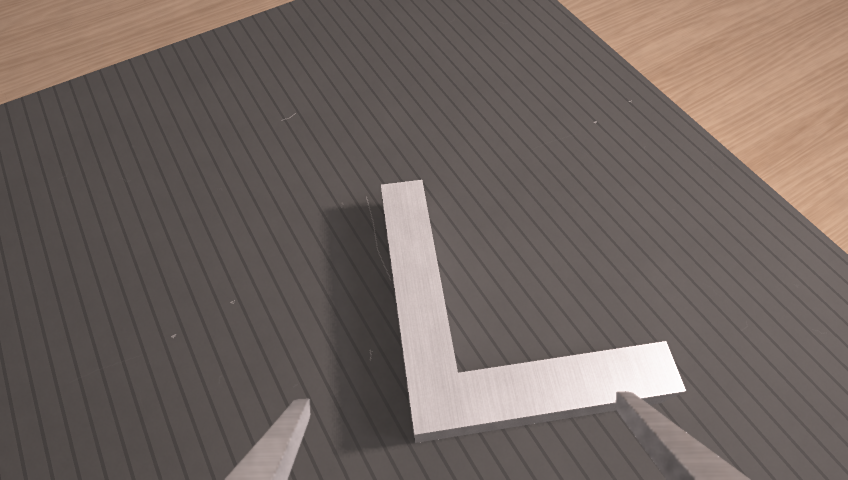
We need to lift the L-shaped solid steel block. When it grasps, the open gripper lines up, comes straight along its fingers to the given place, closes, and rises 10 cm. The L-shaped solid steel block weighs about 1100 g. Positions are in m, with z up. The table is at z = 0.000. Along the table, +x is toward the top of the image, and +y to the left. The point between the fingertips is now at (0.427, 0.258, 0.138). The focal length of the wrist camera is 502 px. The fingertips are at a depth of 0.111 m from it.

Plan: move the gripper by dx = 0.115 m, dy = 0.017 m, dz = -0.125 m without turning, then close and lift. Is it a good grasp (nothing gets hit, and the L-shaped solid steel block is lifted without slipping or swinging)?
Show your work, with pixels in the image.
Open fingertips: (346, 234) and (469, 232)
Their height above the table: 0.013 m
Way in: clear.
The fingers overlap it by 0.019 m from their tips.
Width at the pads: 0.024 m
Once gripped, the pads press on it about 10° from head-on.
Weight: about 1100 g
Center of mass: (478, 336)
That's more twist than the pads can resist.
Answer: No.
